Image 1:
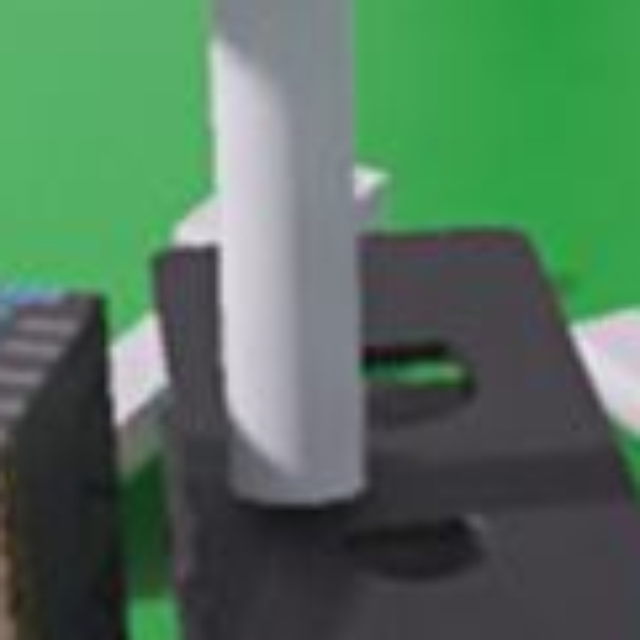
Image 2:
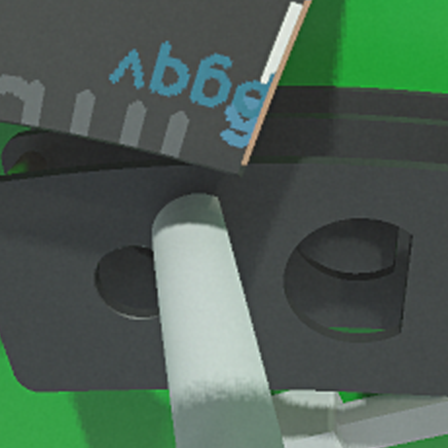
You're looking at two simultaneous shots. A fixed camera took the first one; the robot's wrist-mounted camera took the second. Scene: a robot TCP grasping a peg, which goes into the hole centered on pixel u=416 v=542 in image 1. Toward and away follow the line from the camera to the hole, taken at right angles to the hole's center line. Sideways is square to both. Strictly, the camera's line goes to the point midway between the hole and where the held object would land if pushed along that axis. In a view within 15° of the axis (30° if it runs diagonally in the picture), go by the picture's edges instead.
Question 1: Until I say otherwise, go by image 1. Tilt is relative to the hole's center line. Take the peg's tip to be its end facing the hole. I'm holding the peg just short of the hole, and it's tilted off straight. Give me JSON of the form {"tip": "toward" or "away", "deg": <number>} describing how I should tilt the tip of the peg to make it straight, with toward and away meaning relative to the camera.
{"tip": "away", "deg": 14}
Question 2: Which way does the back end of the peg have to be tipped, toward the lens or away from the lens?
Toward the lens
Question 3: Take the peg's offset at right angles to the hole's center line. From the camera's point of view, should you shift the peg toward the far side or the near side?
The near side
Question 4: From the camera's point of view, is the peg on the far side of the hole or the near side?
The far side
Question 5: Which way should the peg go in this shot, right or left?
It should go right.
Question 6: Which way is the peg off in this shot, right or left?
It's off to the left.
